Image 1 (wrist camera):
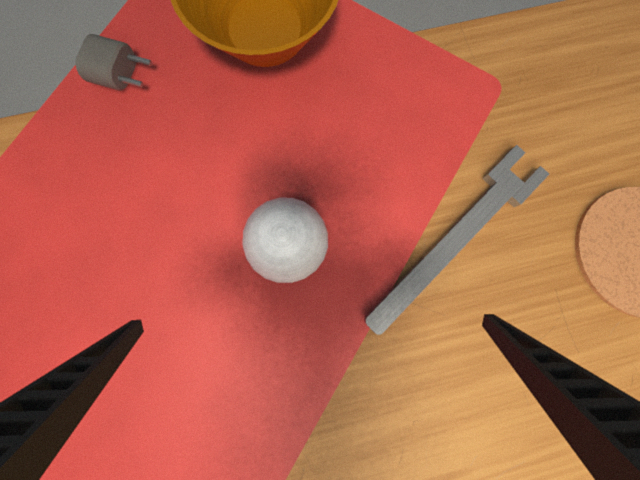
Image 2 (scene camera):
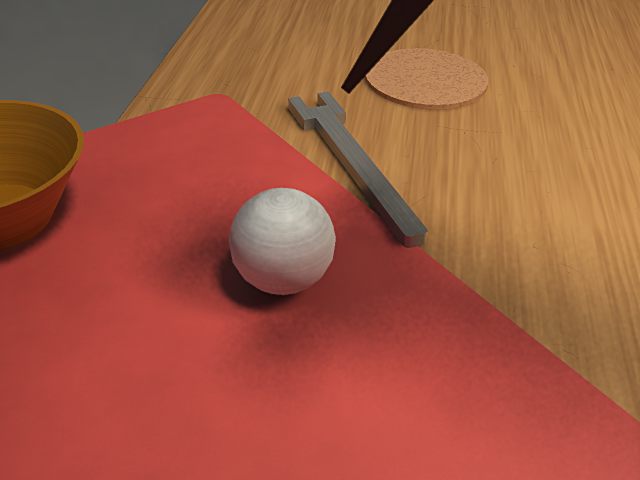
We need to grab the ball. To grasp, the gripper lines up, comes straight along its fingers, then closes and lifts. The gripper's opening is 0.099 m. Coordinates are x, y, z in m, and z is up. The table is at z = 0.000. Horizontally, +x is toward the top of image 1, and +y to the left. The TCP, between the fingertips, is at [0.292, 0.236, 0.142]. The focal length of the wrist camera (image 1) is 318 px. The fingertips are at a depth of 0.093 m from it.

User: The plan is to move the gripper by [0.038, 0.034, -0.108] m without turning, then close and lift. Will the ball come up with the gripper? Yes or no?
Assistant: Yes
